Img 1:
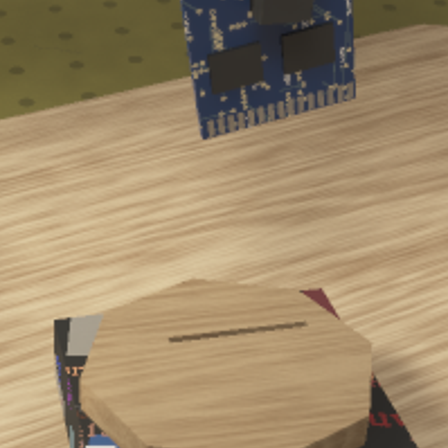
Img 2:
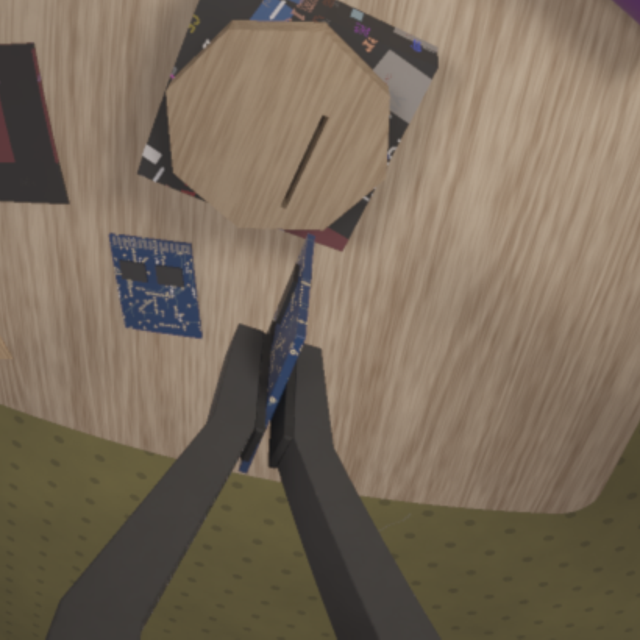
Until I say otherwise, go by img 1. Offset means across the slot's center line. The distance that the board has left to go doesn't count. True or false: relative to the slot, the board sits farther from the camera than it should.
True
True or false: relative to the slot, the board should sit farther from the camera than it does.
False
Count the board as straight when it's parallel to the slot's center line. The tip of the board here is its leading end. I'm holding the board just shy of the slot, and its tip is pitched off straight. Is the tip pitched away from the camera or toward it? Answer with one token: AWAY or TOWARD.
AWAY
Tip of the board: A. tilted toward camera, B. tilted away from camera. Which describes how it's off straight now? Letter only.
B
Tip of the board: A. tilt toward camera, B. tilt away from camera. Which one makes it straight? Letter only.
A
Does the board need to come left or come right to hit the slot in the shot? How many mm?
Left, 4.7 mm
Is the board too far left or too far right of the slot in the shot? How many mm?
Right, 4.7 mm
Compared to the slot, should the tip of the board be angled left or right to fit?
Left.
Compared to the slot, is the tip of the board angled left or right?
Right.
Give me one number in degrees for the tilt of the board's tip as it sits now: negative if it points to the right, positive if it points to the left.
-9°
